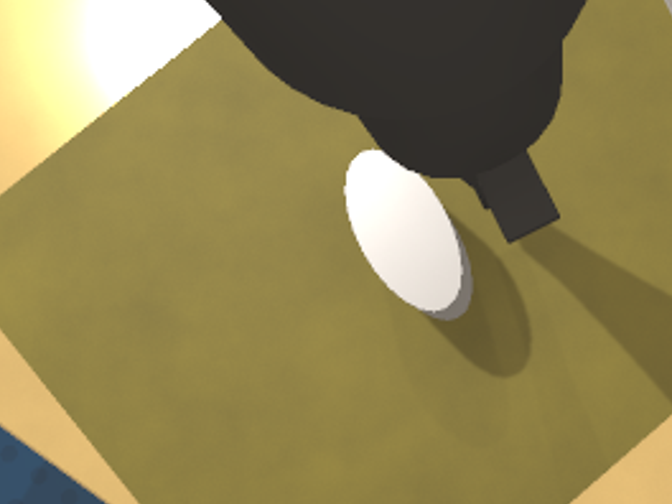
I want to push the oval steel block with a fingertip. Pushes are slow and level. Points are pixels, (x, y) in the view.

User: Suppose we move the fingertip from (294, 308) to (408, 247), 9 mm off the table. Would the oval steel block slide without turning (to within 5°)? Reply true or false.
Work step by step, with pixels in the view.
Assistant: In the view, it goes mostly right.
The center of mass is at (412, 239). Projected to the push's height, it's at (416, 244).
The push's line passes through the center of mass.
Pushing right, through the center of mass, slides it with almost no turn.
Answer: true
